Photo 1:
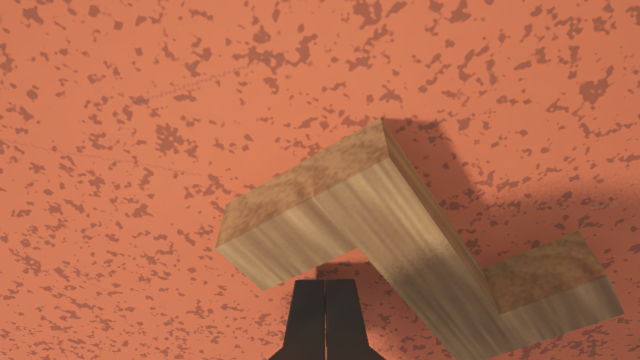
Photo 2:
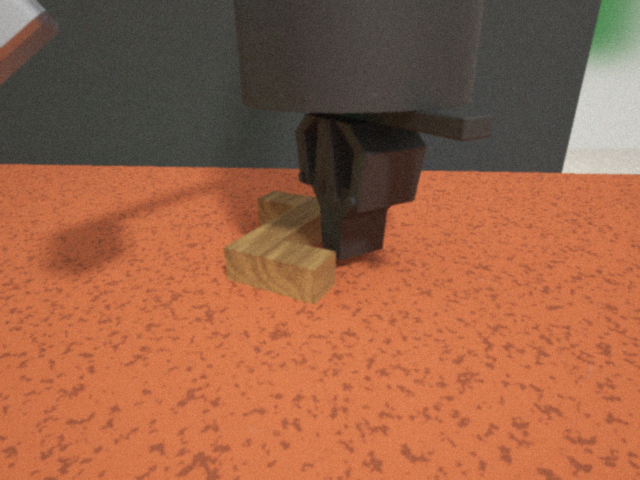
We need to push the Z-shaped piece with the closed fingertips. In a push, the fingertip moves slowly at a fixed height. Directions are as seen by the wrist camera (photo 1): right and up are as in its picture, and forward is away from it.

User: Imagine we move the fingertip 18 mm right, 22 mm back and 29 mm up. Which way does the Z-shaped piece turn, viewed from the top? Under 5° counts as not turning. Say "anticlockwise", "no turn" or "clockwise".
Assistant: clockwise

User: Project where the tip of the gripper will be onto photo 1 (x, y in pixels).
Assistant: (407, 202)

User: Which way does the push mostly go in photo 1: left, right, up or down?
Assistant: up

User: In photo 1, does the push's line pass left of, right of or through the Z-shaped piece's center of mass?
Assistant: Left of it
